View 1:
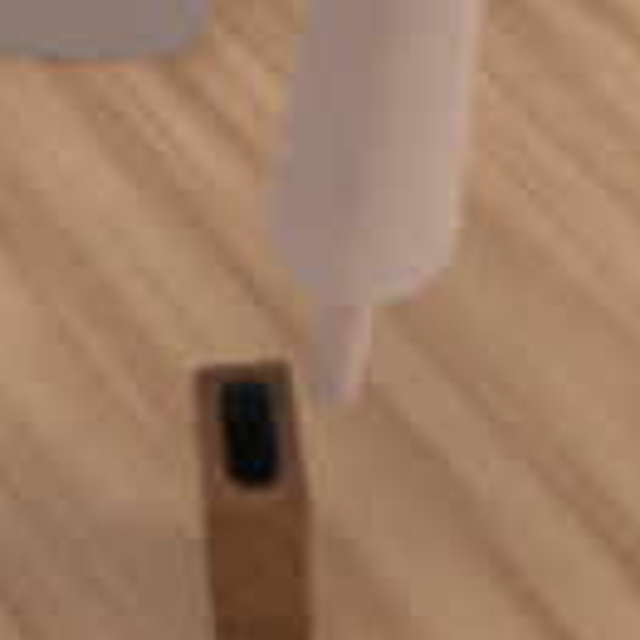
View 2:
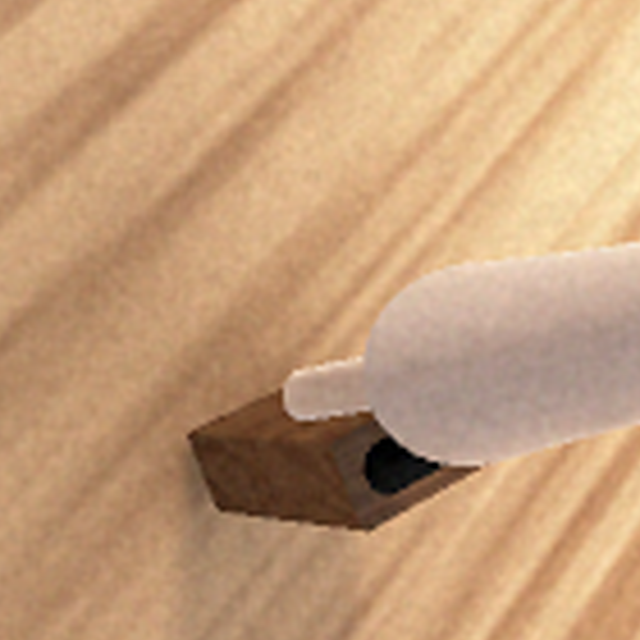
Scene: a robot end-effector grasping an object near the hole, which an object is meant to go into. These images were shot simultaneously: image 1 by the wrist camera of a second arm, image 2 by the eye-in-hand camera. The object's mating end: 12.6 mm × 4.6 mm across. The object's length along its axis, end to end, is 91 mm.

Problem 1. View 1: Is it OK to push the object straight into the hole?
Not yet. Tilt the object's tail end 5 degrees left and 4 degrees to the far side, pivoting on its tip. Roll it 18 degrees counterclockwise, as seen from its tail end. Move the object 8.4 mm left and 7.1 mm to the near side. Then slide it straight in.
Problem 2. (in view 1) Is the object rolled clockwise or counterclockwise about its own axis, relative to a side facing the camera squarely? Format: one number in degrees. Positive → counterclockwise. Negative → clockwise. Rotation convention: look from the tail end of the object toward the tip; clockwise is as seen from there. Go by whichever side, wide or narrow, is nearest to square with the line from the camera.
-4
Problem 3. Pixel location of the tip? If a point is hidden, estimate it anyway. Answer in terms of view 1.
(337, 359)
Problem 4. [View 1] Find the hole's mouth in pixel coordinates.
(249, 433)
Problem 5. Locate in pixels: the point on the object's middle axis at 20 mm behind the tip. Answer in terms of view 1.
(359, 221)
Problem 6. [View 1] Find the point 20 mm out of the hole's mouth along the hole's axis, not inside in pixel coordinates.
(242, 285)
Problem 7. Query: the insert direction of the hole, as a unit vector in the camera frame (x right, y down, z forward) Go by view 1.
[0.00, 0.64, 0.77]
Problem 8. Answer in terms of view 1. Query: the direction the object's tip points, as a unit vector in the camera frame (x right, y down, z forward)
[-0.09, 0.58, 0.81]
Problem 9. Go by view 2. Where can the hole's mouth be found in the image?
(428, 445)
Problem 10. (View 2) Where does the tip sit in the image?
(346, 388)
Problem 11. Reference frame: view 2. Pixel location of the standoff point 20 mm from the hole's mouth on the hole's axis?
(544, 452)
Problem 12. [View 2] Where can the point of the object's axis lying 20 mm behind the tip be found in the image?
(471, 364)
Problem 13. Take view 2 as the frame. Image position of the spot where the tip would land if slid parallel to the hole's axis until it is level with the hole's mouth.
(336, 388)
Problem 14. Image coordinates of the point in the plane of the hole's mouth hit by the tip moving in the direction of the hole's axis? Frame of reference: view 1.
(337, 373)
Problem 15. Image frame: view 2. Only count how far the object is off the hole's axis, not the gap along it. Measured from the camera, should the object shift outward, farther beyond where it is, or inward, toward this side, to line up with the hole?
Outward
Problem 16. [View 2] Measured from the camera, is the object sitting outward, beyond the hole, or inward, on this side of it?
Inward
